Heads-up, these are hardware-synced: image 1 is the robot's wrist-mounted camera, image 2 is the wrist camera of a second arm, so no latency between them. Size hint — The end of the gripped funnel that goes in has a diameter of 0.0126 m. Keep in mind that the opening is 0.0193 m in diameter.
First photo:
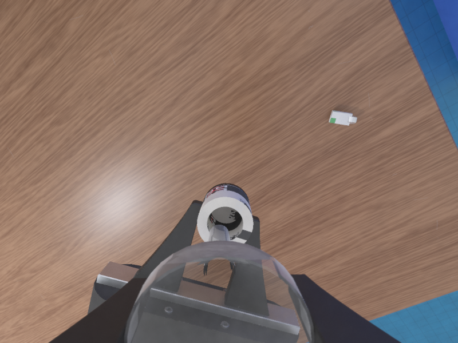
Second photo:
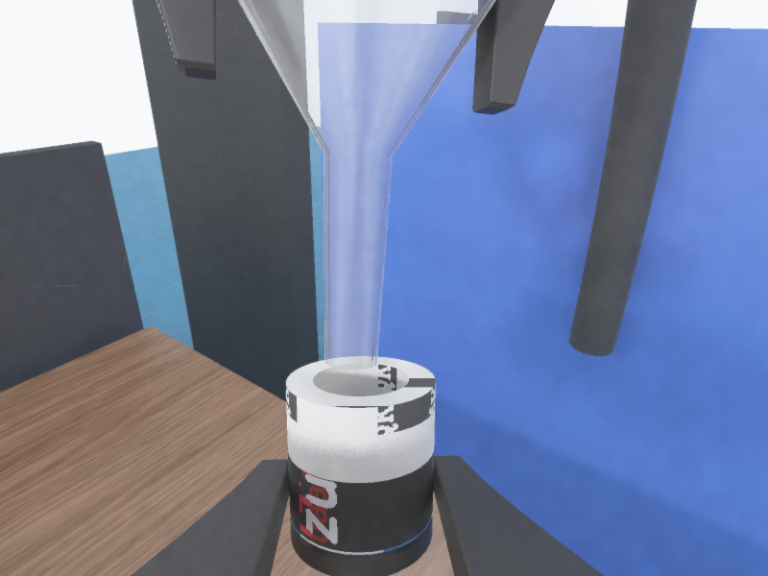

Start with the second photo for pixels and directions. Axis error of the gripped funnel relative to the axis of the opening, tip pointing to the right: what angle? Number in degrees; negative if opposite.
-2
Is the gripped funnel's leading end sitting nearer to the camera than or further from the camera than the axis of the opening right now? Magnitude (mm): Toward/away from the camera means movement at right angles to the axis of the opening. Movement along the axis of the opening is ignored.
4 mm nearer
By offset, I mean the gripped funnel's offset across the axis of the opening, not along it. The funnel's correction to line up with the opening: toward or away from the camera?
Away
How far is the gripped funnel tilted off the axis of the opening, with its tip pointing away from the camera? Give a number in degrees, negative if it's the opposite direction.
-2
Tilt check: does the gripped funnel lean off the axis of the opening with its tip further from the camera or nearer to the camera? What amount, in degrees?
2 deg nearer
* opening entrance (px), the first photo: (225, 224)
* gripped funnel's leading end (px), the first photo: (219, 233)
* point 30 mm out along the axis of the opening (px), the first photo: (223, 248)
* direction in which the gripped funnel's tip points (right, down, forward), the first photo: [-0.04, -0.16, 0.99]
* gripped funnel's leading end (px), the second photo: (351, 362)
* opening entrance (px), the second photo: (361, 378)
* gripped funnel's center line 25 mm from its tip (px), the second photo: (355, 231)
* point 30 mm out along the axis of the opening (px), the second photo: (360, 229)
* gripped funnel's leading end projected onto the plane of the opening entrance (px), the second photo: (351, 385)
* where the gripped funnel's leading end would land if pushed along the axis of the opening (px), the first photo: (219, 230)
